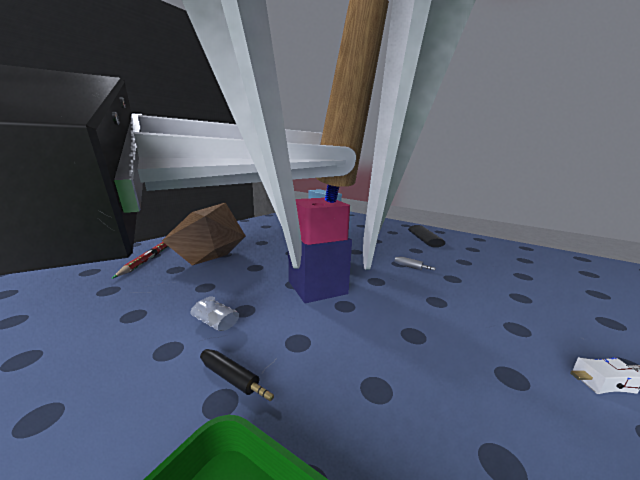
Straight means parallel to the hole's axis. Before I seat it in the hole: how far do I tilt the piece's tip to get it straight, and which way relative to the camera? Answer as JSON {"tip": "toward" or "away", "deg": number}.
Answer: {"tip": "toward", "deg": 15.3}

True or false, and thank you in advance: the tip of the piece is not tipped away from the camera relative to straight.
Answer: False

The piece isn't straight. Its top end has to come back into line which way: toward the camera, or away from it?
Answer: away

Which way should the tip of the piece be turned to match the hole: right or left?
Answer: Right

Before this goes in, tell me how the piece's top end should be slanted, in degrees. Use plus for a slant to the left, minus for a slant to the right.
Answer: +7.7°

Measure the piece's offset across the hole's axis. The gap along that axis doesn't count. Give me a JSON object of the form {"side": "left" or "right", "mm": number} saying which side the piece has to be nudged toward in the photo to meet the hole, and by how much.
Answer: {"side": "left", "mm": 10}

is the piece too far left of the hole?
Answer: no

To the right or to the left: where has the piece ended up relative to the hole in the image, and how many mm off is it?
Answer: To the right, 10 mm
